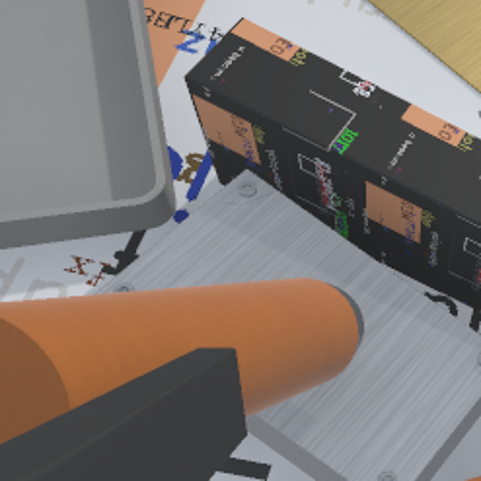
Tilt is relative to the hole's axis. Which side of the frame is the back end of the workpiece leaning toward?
Left

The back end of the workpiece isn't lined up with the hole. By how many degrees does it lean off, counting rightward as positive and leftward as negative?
-23°

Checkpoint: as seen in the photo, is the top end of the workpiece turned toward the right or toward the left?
left

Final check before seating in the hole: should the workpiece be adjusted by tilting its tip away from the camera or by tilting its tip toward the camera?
It should be adjusted by tilting its tip 24° toward the camera.

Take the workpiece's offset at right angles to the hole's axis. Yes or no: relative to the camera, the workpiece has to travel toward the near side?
No

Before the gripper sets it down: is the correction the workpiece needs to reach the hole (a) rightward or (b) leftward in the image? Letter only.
a
